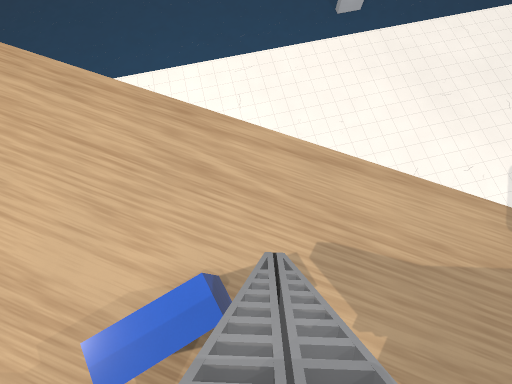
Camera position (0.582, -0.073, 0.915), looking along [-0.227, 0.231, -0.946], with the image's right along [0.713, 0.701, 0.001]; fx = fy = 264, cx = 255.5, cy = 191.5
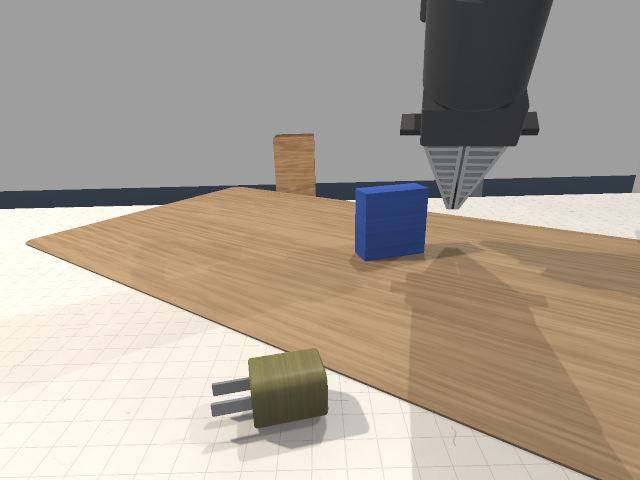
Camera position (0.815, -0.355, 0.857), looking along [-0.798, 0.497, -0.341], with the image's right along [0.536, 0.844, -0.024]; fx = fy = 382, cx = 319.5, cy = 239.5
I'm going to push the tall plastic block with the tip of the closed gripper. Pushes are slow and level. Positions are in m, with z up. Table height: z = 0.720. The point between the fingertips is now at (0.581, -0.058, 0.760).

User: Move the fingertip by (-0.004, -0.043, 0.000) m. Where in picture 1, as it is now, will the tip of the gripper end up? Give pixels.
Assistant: (213, 315)

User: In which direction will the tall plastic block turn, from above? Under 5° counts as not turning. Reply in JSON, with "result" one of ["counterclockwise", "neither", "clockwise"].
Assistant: {"result": "clockwise"}
